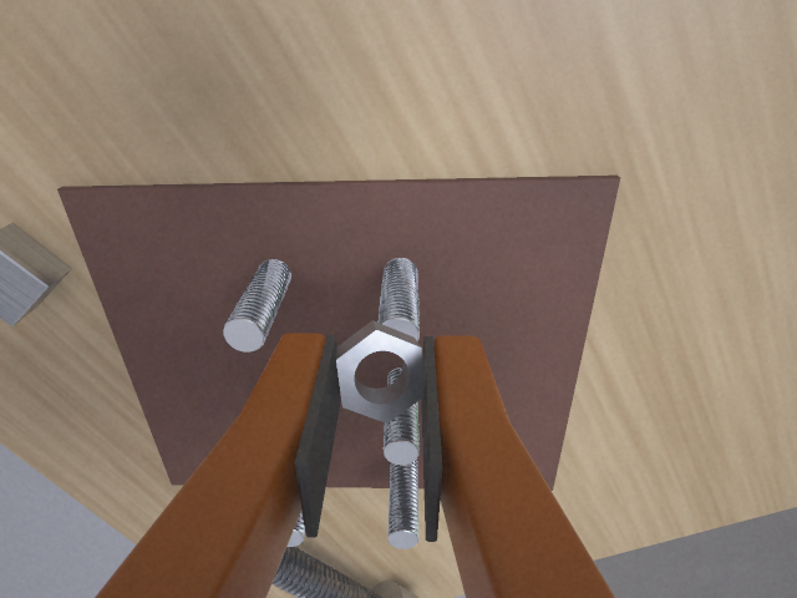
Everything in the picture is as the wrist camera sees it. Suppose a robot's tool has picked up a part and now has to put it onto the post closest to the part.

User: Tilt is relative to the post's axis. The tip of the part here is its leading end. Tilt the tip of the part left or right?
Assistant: Right
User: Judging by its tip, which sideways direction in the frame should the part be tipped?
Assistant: Right
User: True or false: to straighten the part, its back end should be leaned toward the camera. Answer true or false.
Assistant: false
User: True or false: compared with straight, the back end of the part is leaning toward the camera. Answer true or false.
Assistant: true
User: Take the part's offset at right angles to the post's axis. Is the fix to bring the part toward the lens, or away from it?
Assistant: Away from the lens, 2.3 mm.
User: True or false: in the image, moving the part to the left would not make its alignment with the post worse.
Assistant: False
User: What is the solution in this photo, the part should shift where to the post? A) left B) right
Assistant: B
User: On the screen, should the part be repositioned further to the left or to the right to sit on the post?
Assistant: It should be repositioned further to the right.
